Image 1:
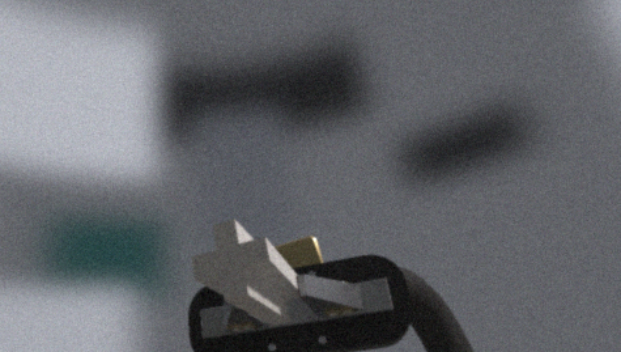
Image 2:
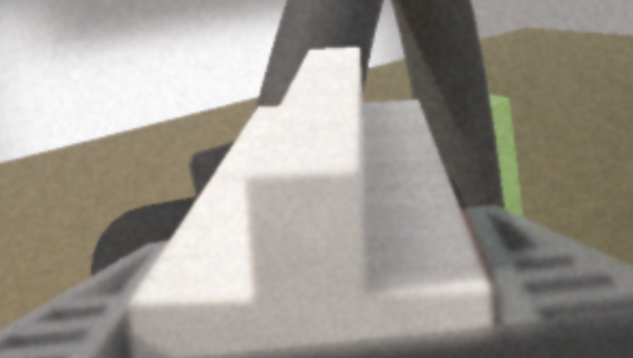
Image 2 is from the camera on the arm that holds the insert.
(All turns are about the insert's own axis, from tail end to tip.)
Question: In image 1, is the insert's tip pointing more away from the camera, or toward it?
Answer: Toward
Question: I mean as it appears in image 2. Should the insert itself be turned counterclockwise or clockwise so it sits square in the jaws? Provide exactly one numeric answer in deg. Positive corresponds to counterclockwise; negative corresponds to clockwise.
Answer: +4
